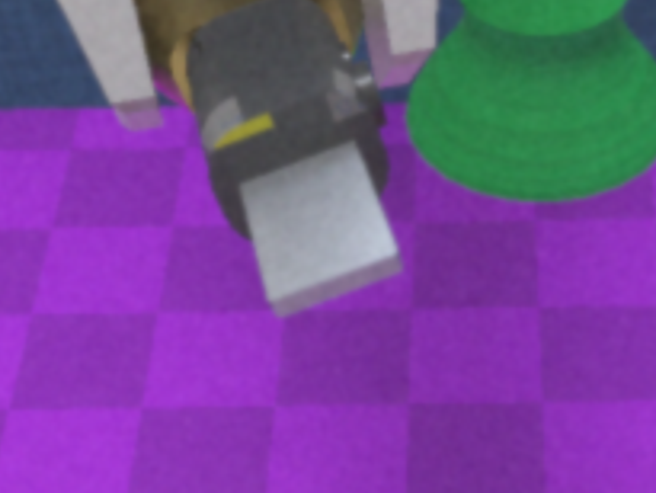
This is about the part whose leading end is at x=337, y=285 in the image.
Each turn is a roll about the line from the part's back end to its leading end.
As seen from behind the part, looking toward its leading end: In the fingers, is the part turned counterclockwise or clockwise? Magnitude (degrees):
clockwise, 11.5 deg
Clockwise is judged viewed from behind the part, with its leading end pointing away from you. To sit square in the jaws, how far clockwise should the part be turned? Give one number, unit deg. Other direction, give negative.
-11.5
